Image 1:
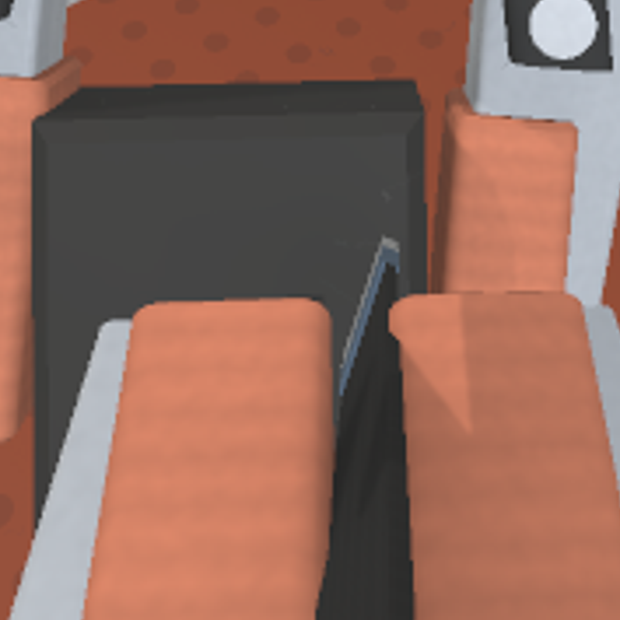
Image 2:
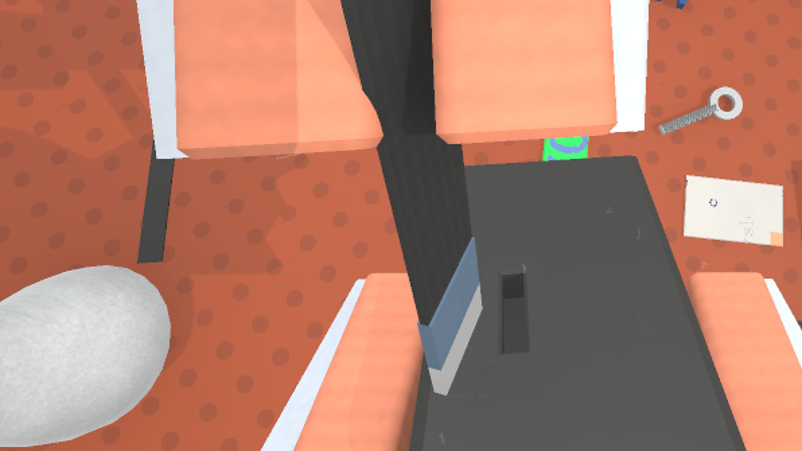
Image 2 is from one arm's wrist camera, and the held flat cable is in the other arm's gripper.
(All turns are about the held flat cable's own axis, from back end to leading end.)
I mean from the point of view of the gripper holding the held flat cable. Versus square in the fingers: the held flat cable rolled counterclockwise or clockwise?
clockwise
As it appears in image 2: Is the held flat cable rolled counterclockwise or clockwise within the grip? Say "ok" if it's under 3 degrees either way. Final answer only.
clockwise
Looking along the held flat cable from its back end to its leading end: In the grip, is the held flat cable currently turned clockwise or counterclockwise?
clockwise
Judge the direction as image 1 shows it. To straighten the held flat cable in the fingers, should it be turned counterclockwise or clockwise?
counterclockwise
